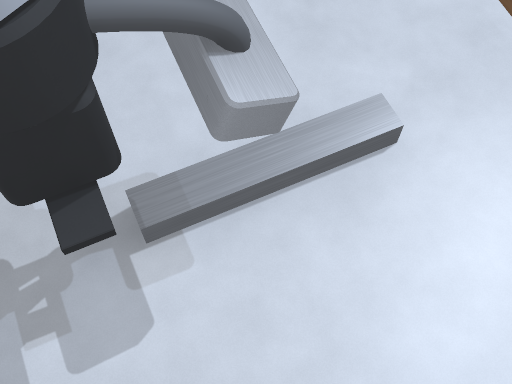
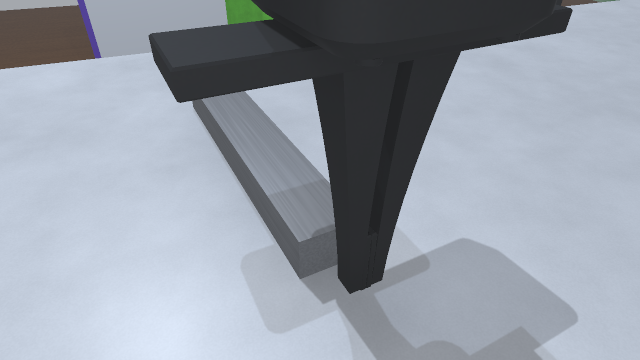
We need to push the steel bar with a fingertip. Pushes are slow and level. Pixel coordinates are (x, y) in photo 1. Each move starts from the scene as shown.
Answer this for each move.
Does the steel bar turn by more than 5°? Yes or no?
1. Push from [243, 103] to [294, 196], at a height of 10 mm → Yes
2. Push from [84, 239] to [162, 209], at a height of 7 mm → No
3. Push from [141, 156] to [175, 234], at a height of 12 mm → Yes
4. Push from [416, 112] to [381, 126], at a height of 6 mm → No
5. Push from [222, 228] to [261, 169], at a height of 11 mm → Yes
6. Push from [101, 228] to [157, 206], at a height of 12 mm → No
